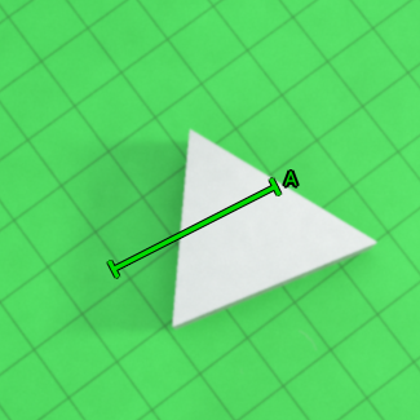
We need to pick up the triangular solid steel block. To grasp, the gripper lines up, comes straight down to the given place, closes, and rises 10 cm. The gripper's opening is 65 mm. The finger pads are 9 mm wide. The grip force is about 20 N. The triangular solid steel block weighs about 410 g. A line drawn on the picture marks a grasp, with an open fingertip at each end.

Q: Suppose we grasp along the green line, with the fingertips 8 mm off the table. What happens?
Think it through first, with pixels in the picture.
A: Open fingertips: [113, 269] and [275, 186]
Way in: a finger hits the triangular solid steel block at [280, 189].
Answer: A finger hits the triangular solid steel block on the way in.
